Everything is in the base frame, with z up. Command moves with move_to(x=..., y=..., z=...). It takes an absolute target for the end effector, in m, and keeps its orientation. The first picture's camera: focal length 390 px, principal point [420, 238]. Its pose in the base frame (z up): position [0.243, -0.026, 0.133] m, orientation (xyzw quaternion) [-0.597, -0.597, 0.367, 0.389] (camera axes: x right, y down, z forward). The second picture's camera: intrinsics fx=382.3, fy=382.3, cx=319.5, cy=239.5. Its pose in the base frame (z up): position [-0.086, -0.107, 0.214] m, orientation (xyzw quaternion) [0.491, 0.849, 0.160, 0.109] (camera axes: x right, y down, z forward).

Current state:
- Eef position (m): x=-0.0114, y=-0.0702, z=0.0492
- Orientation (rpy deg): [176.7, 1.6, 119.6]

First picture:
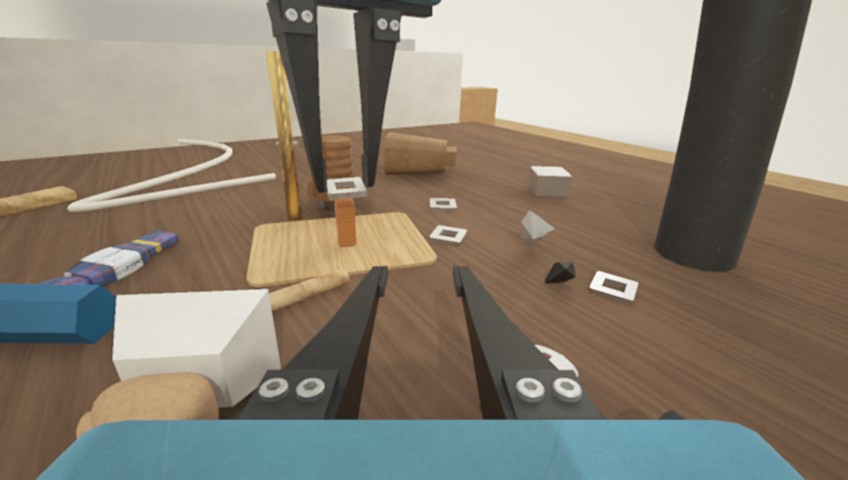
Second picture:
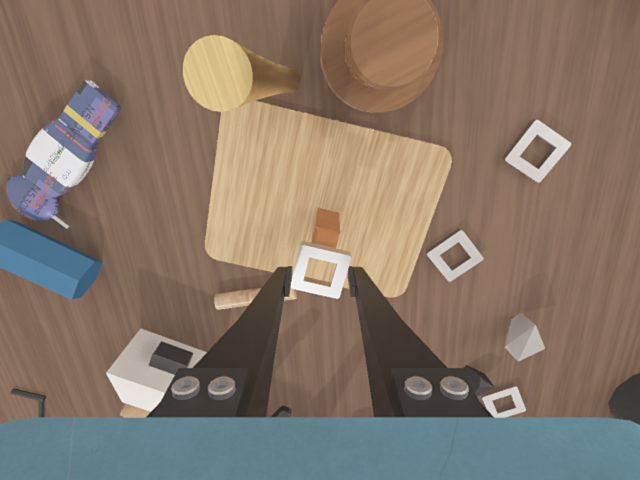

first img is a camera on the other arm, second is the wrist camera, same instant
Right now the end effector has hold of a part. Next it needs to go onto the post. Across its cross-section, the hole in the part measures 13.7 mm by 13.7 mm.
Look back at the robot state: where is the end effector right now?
x=-0.0114, y=-0.0702, z=0.0492
